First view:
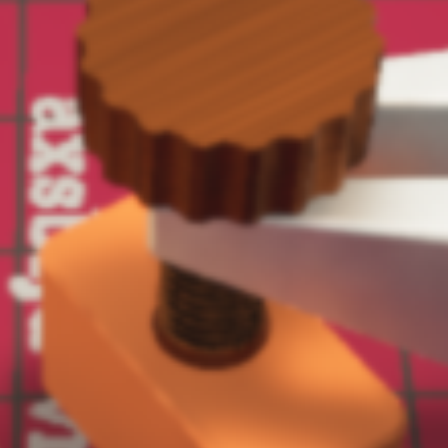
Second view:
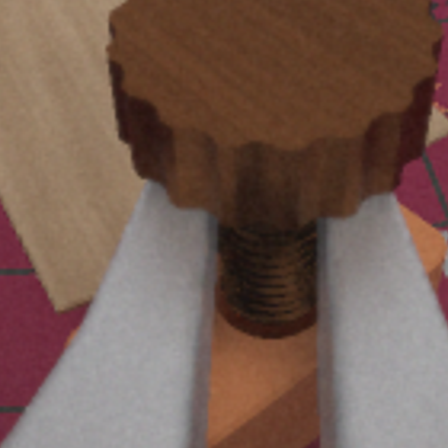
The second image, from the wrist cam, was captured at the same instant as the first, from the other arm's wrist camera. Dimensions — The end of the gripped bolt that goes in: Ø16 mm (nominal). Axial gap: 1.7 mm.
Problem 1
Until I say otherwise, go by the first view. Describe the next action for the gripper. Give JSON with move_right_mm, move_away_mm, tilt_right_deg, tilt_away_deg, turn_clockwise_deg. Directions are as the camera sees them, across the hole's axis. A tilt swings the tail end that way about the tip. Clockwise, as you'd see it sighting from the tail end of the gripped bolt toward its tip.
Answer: {"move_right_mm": 0.2, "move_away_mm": 0.0, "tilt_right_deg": 0, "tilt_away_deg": 0, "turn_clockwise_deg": 0}

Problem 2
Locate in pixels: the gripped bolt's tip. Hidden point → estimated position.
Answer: x=209, y=315

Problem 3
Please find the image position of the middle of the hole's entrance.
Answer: x=211, y=323

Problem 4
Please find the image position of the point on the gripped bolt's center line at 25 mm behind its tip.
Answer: x=218, y=197

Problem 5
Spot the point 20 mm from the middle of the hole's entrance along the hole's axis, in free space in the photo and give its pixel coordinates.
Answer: x=217, y=230

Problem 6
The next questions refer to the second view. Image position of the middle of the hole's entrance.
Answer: x=272, y=291

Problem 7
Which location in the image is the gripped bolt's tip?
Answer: x=272, y=284

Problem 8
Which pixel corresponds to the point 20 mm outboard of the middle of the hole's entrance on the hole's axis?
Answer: x=273, y=216

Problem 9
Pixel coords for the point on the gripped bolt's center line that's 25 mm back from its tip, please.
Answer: x=273, y=185

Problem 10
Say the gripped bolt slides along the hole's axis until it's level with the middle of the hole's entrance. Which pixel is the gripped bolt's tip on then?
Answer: x=272, y=290

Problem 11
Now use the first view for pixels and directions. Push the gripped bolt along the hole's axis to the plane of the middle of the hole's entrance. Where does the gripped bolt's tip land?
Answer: x=209, y=323
